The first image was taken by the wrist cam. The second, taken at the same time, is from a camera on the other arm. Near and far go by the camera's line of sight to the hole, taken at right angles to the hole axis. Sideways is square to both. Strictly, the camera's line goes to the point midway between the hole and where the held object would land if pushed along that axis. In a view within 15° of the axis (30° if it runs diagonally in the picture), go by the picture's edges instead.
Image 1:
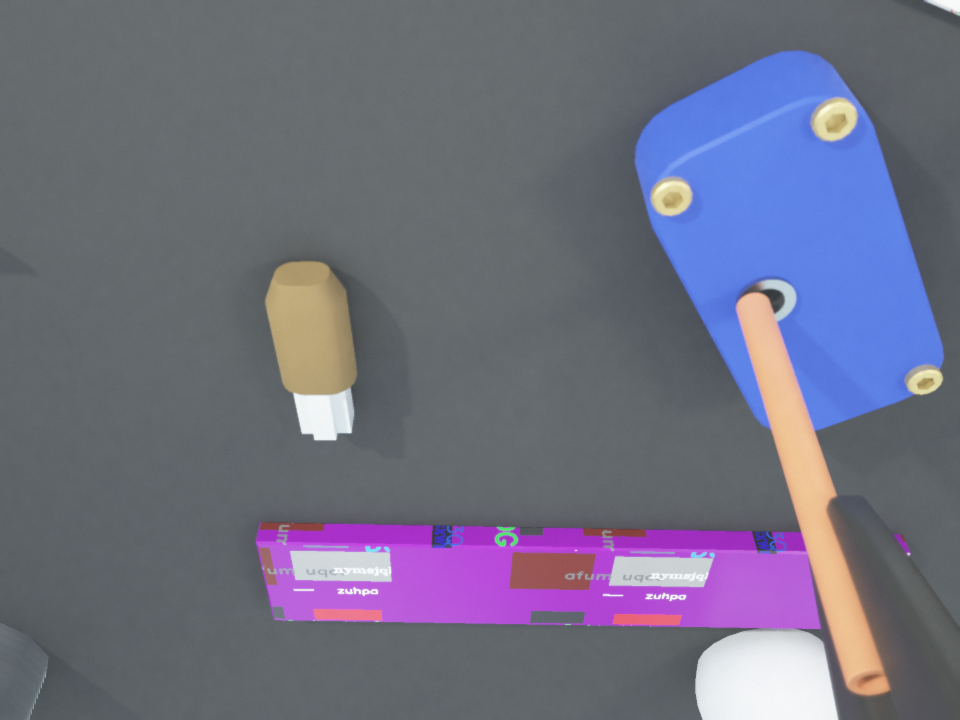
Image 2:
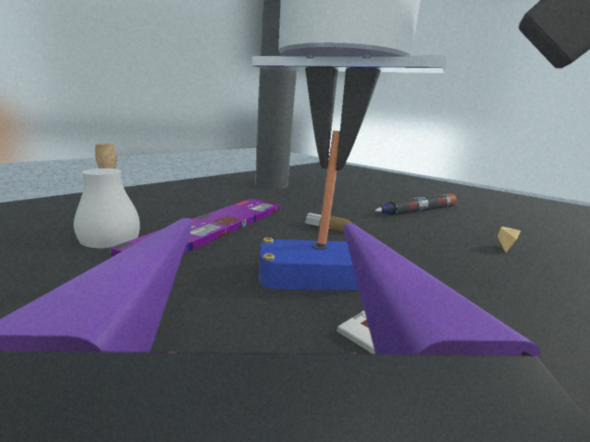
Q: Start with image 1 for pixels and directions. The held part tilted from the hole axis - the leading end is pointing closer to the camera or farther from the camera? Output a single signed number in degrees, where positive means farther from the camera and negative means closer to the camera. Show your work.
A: If it were straight, the held part would be seen about 41° from end-on
It's seen about 39° from end-on
Its back end leans 41 - 39 = 2° closer to the camera, so its leading end points farther from the camera
Answer: 2
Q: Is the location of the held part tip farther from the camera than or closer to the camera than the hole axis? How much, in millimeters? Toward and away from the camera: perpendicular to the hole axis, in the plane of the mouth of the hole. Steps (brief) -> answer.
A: Image 1: leading end at [753, 306], hole at [766, 302]
Image 2: leading end at [322, 242], hole at [319, 245]
Let g be the gap along the axis, d the offset away from image 1's camera, and s the offset to the right in image 1
s ≈ -2.5 mm
In image 1 it looks -0.3 mm out along the axis: 0.66 g + 0.75 d + 0.01 s = -0.3
In image 2 it looks 2.3 mm out along the axis: 0.93 g - 0.05 d - 0.37 s = 2.3
Solving: g = 1.4 mm, d = -1.6 mm
Answer: closer, 1.6 mm
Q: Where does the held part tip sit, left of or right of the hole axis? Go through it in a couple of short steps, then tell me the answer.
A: Leading end at [753, 306], hole at [766, 302]
Gap along the axis ≈ 1.4 mm
Pushed straight in, it lands at [751, 301]
Its miss has a component of 13.9 px left
Scale that way ≈ 5.5 px/mm
Offset = 13.9 / 5.5 = 2.5 mm
Answer: left
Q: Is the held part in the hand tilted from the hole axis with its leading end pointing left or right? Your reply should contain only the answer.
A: right
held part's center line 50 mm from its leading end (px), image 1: [818, 511]
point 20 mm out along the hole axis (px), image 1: [794, 373]
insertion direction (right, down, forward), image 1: [0.00, -0.67, 0.75]
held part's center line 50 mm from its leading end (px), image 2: [331, 172]
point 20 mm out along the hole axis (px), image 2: [322, 218]
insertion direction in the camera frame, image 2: [-0.06, 0.95, 0.32]
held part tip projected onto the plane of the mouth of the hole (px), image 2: [321, 244]
